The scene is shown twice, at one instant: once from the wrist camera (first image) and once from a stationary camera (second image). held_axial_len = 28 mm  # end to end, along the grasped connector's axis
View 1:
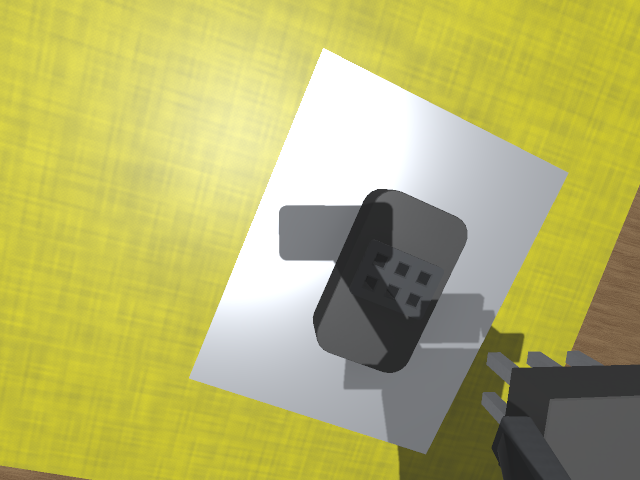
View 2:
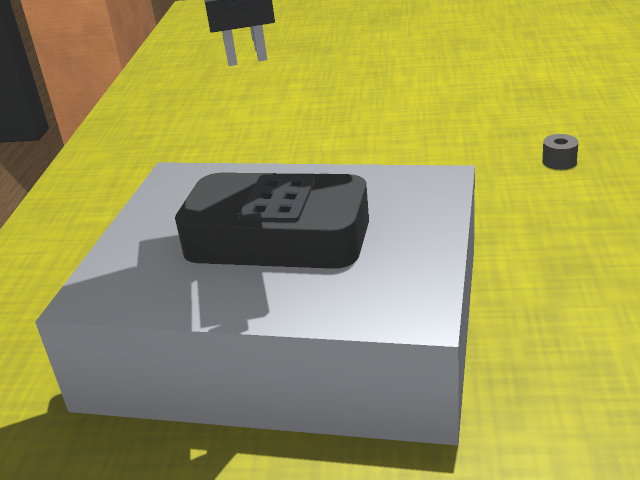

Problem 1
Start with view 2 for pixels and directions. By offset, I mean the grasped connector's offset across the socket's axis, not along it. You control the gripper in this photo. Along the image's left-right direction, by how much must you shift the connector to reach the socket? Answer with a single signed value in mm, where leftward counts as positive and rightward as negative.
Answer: -5 mm

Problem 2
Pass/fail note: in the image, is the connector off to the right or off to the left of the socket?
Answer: Off to the left

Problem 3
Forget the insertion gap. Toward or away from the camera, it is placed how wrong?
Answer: Too much toward the camera

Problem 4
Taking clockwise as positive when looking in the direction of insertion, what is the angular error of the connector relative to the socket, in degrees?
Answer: -21°

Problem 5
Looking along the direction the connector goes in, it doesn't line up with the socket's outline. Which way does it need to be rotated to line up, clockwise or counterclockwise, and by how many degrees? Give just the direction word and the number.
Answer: clockwise 21

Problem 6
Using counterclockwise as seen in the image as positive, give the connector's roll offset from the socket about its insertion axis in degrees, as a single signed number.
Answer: 21
